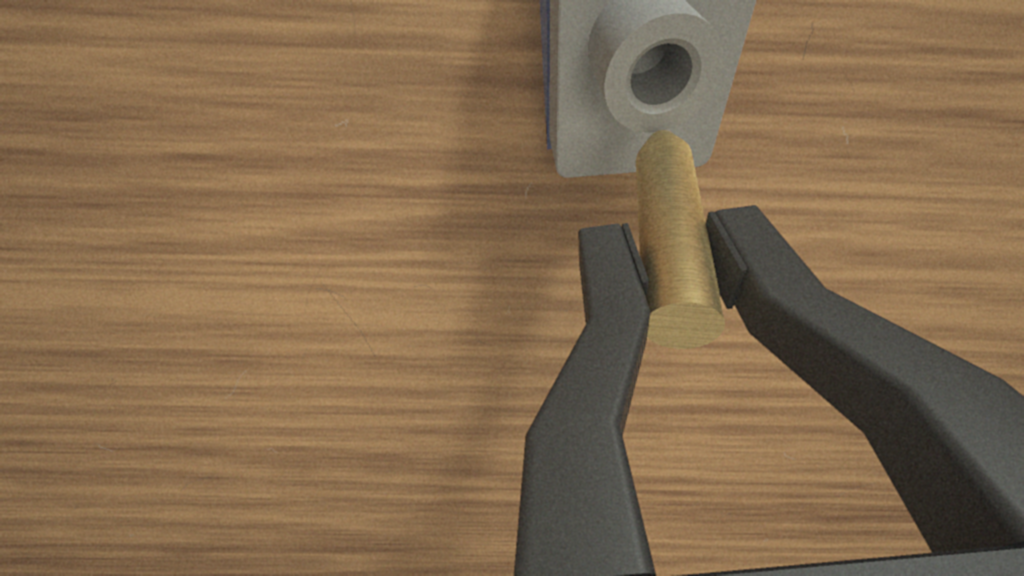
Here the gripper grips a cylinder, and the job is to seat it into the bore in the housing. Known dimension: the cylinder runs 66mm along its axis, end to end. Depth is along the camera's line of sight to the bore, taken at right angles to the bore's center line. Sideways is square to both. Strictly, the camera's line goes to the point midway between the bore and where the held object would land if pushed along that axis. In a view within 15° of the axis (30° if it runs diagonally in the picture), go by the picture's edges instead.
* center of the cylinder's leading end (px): (661, 142)
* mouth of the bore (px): (663, 78)
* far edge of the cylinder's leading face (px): (667, 152)
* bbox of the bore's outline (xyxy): [632, 45, 694, 107]
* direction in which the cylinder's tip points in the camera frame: [0.16, -0.74, 0.66]
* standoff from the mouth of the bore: 3.1 mm
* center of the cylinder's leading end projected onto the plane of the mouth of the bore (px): (658, 137)
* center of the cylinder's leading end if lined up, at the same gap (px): (666, 83)

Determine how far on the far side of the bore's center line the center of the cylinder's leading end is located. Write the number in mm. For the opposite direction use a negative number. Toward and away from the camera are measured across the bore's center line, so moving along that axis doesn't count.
15.0

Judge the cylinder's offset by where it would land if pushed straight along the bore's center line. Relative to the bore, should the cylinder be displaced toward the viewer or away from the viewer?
Toward the viewer

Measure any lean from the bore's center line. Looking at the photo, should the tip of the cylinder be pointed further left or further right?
It should be pointed further left.

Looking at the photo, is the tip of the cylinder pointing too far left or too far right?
It's pointing too far right.
